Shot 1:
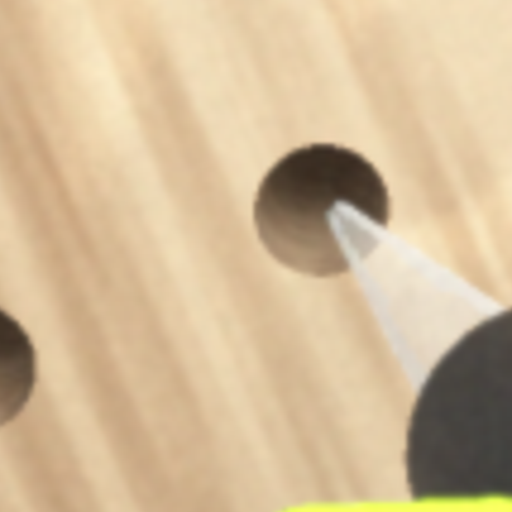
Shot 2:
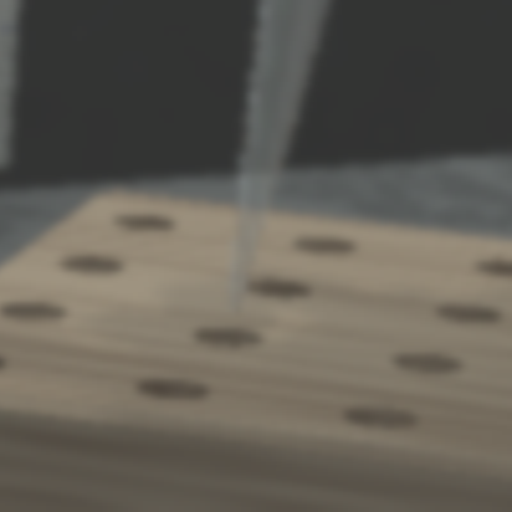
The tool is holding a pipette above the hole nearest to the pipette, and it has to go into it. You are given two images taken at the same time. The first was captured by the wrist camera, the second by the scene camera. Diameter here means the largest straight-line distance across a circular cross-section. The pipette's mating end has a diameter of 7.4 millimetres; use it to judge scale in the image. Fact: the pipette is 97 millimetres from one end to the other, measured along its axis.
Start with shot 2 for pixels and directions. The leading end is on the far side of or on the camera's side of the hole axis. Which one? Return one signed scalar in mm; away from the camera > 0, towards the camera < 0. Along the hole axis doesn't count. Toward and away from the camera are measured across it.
1.1
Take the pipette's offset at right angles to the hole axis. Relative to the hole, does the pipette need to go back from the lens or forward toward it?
Forward toward the lens, 1.1 mm.
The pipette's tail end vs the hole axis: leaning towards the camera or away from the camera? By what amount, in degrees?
13 deg away
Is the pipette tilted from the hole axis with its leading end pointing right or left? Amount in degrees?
8 deg left
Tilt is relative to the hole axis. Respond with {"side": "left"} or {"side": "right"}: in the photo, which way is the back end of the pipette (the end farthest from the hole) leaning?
{"side": "right"}
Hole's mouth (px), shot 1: (322, 210)
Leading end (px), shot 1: (339, 215)
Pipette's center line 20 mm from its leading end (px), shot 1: (432, 319)
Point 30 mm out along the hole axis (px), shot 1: (294, 403)
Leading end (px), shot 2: (232, 310)
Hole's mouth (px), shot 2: (227, 336)
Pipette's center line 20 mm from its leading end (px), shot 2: (270, 123)
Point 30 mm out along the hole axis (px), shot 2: (246, 57)
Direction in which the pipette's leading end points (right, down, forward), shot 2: [-0.20, 0.96, -0.21]
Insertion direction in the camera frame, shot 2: [-0.06, 1.00, 0.02]
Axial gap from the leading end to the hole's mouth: 2.6 mm
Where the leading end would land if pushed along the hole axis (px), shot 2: (231, 334)
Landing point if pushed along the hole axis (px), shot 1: (341, 202)
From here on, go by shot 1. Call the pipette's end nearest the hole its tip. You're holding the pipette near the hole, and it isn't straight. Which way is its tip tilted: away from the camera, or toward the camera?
away
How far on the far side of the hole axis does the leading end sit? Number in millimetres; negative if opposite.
-0.6
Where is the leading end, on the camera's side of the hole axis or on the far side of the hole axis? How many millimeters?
0.6 mm to the camera's side
